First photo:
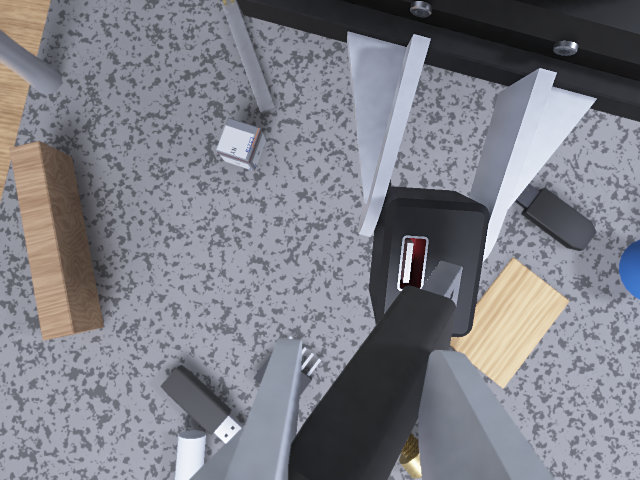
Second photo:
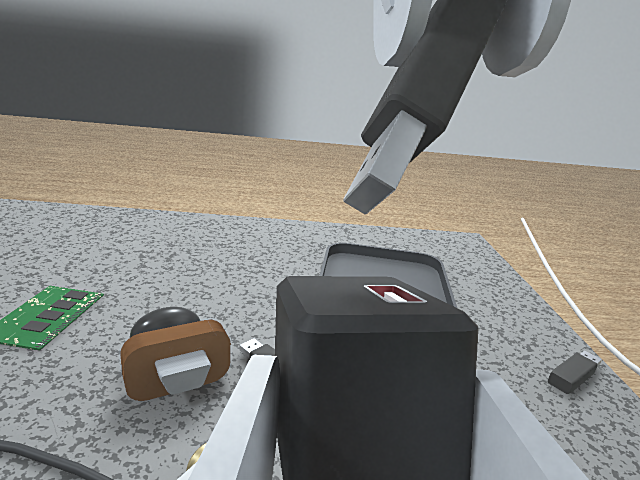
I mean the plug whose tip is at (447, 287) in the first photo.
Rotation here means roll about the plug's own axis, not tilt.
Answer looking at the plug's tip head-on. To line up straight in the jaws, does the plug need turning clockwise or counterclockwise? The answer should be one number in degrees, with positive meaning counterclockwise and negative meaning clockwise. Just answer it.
+5

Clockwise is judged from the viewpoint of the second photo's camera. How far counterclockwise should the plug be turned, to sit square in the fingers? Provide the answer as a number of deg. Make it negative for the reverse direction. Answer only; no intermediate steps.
+5

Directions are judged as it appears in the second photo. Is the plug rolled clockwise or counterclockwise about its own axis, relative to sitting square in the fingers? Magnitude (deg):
Clockwise, 5 degrees
